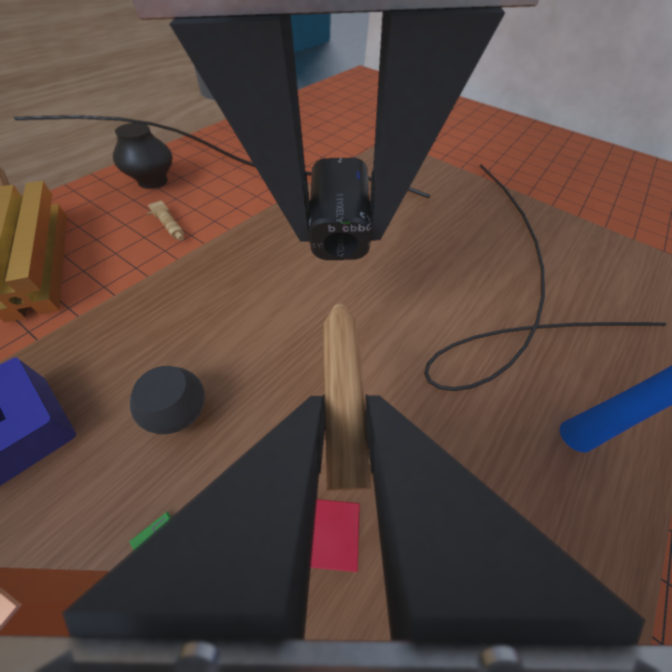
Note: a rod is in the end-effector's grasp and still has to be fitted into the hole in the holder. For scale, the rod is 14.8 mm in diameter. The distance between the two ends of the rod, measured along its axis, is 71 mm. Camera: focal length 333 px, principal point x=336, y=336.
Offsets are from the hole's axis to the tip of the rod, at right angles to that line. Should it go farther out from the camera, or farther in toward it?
Farther in toward the camera, 5.1 mm.
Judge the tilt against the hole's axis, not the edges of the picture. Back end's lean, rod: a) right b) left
a
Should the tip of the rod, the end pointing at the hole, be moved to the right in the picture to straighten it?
Yes
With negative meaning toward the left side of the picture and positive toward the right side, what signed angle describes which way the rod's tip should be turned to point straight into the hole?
+2°
